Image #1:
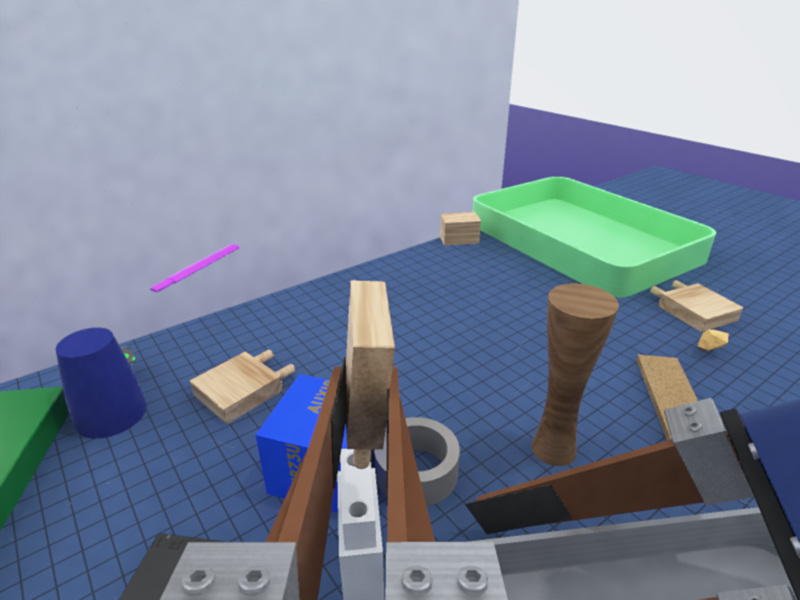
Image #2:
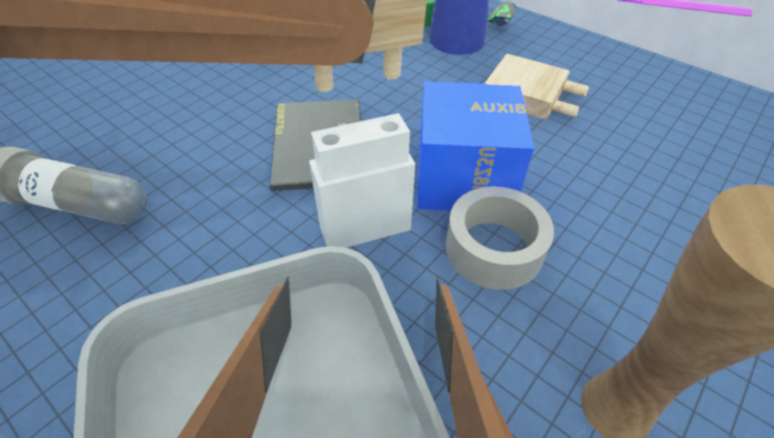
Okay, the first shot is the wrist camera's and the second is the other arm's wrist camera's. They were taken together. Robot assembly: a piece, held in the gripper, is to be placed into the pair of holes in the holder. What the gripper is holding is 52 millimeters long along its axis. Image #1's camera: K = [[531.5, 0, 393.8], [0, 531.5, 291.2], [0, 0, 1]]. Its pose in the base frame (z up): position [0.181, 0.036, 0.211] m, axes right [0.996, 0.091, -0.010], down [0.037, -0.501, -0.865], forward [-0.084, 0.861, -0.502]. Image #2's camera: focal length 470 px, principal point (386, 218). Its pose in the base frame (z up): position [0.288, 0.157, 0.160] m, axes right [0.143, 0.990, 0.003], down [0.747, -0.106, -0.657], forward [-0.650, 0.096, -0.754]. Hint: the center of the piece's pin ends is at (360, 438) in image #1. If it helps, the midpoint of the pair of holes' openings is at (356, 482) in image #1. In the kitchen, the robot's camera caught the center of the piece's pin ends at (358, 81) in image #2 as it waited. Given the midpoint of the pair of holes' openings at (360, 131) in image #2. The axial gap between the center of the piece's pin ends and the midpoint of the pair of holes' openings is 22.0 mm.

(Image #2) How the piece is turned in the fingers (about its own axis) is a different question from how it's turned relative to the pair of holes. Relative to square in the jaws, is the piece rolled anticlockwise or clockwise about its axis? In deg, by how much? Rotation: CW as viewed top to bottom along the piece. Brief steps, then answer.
Across its bottom, its midline runs from (316, 89) to (399, 73)
Square in the fingers, that would run from (315, 86) to (400, 76)
So it's rolled about 5° anticlockwise
=> Anticlockwise, 5°

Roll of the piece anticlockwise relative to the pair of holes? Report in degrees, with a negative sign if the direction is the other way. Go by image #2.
-1

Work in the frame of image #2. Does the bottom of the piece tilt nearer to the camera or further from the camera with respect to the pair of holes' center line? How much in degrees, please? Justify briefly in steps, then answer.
If it were straight, the piece would be seen about 57° from end-on
It's seen about 52° from end-on
Its top leans 57 - 52 = 5° nearer to the camera, so its bottom points further from the camera
=> Further, 5°

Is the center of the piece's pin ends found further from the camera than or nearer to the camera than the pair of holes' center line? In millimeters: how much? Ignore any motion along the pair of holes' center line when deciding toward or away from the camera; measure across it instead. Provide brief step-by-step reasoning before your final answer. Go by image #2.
Image #2: bottom at (358, 81), pair of holes at (360, 131)
Image #1: bottom at (360, 438), pair of holes at (356, 482)
Let g be the gap along the axis, d the offset away from image #2's camera, and s the offset to the right in image #2
s ≈ 0.2 mm
In image #2 it looks 15.9 mm out along the axis: 0.78 g + 0.62 d = 15.9
In image #1 it looks 2.2 mm across the axis (right is positive): -0.96 d + 0.28 s = 2.2
Solving: g = 22.2 mm, d = -2.2 mm
=> Nearer, 2.2 mm
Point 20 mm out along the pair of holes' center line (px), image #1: (353, 442)
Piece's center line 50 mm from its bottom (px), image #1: (370, 315)
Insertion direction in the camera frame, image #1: [0.01, 0.86, 0.50]
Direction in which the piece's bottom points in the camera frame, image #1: [-0.09, 0.87, 0.49]
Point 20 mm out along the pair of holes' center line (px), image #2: (358, 82)
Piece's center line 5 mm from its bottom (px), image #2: (358, 68)
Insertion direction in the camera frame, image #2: [0.00, 0.66, 0.75]
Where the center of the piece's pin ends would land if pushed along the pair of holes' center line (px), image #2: (361, 135)
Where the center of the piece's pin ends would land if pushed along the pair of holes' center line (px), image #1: (362, 482)
